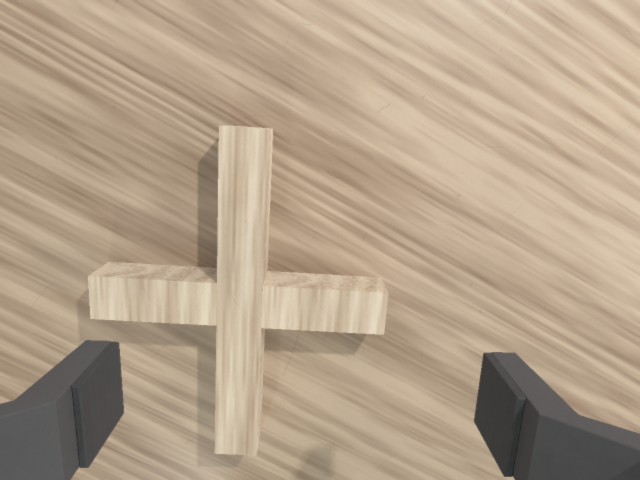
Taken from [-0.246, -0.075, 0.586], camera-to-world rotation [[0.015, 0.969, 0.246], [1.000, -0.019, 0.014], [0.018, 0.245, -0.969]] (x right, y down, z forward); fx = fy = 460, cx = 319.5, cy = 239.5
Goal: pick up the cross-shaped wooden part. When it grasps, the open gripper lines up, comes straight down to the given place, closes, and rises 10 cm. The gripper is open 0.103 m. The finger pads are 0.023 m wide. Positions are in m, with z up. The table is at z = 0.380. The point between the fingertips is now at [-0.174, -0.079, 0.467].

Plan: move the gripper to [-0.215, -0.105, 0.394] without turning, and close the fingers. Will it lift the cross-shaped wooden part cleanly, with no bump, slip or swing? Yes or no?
Yes
